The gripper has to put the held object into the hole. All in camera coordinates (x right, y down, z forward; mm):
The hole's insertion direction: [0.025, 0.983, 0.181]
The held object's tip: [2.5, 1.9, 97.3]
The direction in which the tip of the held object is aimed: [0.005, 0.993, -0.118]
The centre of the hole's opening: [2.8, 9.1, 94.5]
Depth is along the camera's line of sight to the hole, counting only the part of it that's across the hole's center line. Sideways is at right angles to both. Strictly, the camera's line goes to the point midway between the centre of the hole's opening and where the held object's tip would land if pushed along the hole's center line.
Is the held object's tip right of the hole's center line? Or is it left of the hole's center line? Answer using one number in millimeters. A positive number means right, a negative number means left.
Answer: 0

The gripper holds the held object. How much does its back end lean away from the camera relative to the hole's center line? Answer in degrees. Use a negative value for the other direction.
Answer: 17

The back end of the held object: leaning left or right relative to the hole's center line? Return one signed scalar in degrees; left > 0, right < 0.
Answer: -1

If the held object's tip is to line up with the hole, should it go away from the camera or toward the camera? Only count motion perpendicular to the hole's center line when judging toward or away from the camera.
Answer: Toward
